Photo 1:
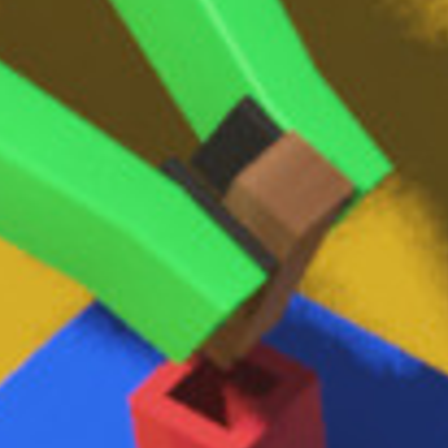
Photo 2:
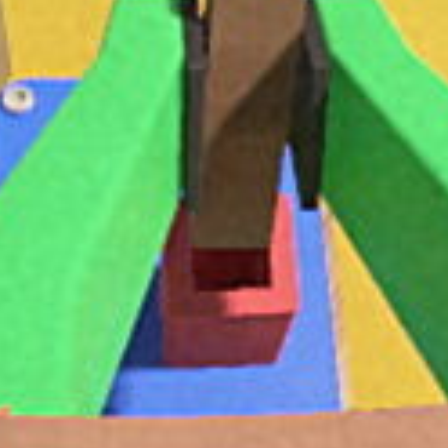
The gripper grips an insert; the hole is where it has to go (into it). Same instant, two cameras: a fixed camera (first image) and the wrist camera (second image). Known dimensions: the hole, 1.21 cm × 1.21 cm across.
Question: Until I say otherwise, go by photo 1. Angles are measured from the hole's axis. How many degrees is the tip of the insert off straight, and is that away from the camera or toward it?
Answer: 20°, away from the camera
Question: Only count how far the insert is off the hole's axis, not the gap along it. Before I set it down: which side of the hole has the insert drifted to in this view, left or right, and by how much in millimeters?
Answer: Right, 1.1 millimeters
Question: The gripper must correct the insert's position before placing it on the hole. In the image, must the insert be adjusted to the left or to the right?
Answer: To the left
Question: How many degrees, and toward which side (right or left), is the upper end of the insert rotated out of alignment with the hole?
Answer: 15° to the right
